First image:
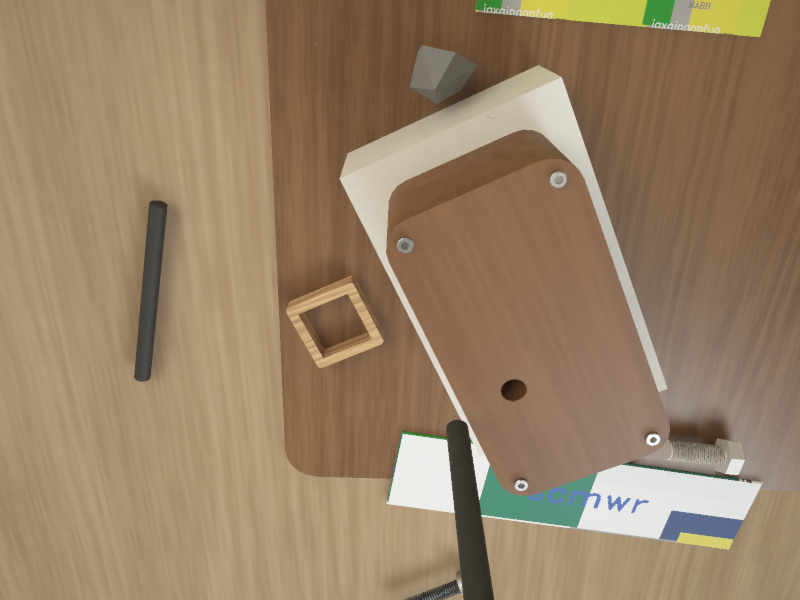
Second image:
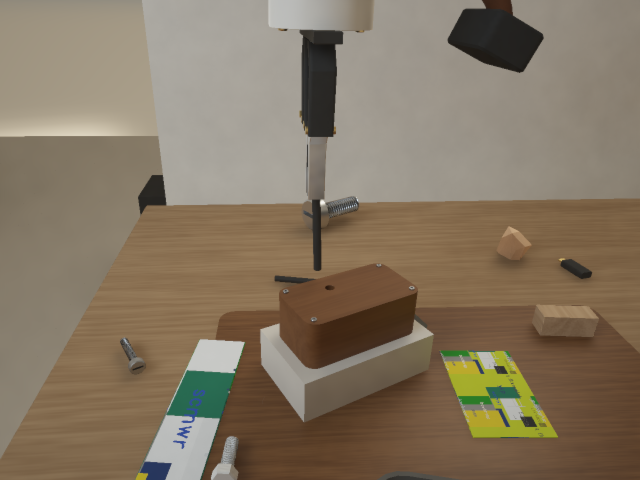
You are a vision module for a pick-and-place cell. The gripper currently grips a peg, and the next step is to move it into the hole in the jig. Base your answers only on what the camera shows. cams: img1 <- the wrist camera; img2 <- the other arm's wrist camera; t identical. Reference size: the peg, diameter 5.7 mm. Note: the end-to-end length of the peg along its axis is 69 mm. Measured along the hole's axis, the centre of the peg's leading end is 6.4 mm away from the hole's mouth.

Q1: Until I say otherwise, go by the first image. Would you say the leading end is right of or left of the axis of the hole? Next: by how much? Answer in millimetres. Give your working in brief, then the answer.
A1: Leading end at (457, 427), hole at (513, 390)
Gap along the axis ≈ 6.4 mm
Pushed straight in, it lands at (455, 413)
Its miss has a component of 62.1 px left
Scale that way ≈ 3.81 px/mm
Offset = 62.1 / 3.81 = 16.3 mm
=> 16.3 mm left

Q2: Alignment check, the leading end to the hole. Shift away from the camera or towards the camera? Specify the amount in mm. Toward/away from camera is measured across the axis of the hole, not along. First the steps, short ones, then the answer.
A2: The first image: leading end at (457, 427), hole at (513, 390)
The second image: leading end at (317, 269), hole at (329, 287)
Let g be the gap along the axis, d the offset away from the first image's camera, and s the offset to the right in the first image
s ≈ -16.3 mm
In the first image it looks 5.4 mm out along the axis: 0.56 g + 0.82 d + 0.07 s = 5.4
In the second image it looks 12.6 mm out along the axis: 0.86 g - 0.19 d - 0.48 s = 12.6
Solving: g = 6.4 mm, d = 3.6 mm
=> 3.6 mm towards

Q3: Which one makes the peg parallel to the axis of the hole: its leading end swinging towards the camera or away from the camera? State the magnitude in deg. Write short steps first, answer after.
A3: If it were straight, the peg would be seen about 36° from end-on
It's seen about 39° from end-on
Its tail end leans 39 - 36 = 3° away from the camera, so its leading end points towards the camera
=> 3° away
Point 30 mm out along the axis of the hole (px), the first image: (535, 465)
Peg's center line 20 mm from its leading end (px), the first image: (464, 483)
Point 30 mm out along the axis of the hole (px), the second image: (331, 248)
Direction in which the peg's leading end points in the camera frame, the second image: [0.02, 0.89, 0.45]
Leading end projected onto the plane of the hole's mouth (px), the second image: (317, 277)

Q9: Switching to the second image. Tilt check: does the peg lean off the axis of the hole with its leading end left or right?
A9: Right
